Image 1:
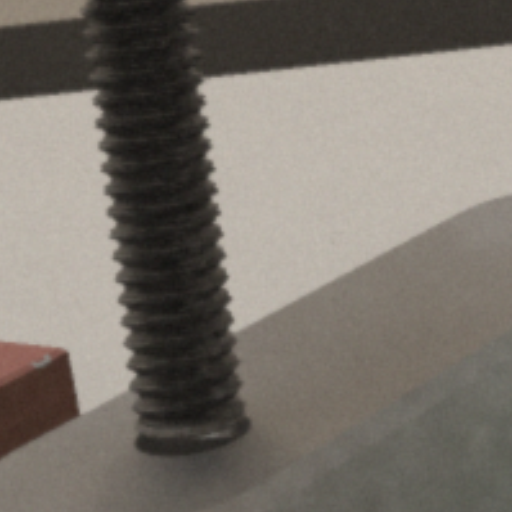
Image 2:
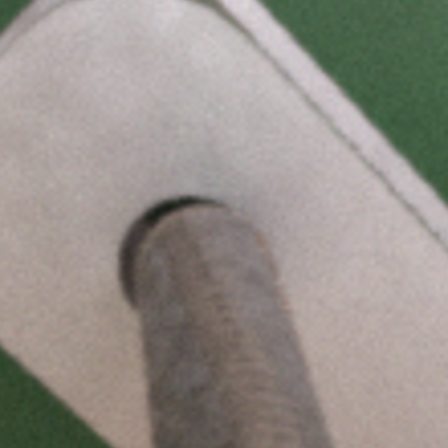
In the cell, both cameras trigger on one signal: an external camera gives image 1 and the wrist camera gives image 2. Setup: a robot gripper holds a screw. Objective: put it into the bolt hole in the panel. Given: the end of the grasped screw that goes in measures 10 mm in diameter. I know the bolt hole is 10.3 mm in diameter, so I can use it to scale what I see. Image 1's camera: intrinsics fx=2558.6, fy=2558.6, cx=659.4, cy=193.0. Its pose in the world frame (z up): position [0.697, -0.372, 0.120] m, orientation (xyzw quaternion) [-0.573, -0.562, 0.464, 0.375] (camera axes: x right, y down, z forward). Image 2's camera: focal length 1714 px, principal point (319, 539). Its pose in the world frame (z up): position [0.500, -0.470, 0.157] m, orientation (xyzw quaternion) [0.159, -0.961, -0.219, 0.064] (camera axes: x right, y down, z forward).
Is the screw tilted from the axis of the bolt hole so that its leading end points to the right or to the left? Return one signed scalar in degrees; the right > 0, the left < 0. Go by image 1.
-3

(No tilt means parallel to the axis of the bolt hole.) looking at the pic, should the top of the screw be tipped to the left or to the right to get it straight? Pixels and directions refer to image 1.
left

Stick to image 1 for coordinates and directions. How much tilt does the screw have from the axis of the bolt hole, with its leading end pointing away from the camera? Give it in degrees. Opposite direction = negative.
-4

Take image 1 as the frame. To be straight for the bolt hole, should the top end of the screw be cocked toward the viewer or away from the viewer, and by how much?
Toward the viewer, 4°

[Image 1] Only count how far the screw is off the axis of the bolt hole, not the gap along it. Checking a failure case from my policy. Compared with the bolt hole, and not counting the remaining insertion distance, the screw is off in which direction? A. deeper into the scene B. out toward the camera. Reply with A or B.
A

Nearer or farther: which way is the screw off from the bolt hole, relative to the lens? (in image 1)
Farther

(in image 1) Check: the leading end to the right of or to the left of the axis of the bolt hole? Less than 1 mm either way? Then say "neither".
neither
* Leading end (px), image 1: (190, 423)
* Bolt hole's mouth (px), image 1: (193, 433)
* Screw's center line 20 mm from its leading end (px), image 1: (162, 202)
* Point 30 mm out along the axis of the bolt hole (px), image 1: (135, 105)
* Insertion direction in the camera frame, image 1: [0.11, 0.95, 0.29]
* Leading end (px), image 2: (204, 269)
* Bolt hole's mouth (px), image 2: (190, 267)
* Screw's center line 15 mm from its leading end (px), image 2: (221, 352)
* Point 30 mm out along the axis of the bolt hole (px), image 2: (182, 432)
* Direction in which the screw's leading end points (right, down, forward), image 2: [-0.13, -0.48, 0.87]
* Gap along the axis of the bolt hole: 0.5 mm
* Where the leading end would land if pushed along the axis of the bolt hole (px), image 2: (204, 267)
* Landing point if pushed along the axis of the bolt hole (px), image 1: (191, 429)

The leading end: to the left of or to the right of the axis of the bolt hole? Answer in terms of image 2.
Right

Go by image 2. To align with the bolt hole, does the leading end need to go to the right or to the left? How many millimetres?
1.0 mm left
